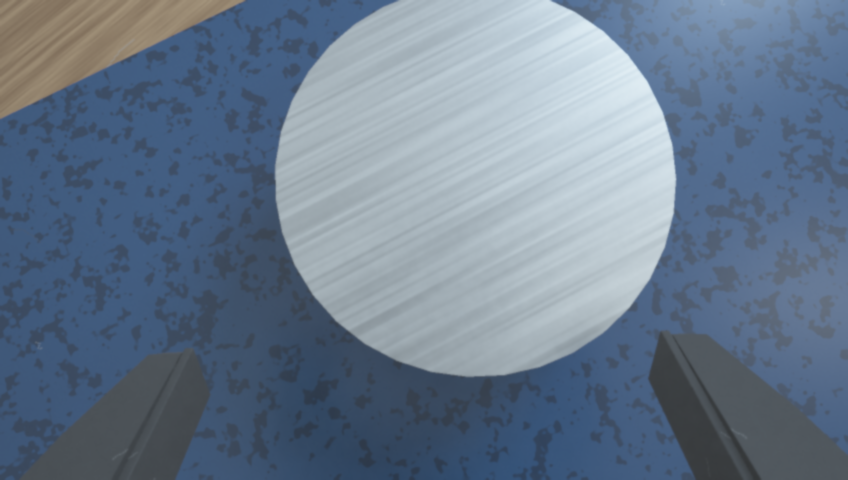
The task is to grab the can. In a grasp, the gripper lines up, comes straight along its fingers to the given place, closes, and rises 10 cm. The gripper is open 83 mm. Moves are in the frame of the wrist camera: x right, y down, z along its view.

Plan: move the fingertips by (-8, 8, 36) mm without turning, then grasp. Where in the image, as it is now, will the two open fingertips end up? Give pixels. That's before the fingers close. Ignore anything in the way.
(231, 366) and (561, 354)

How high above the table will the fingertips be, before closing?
9 mm

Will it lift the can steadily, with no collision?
No.

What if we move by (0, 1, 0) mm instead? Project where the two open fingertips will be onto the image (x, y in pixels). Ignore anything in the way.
(202, 374) and (653, 358)

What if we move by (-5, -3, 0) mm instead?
(177, 356) and (627, 340)

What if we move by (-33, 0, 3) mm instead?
(35, 367) and (470, 351)

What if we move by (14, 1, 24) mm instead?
(305, 349) and (669, 335)
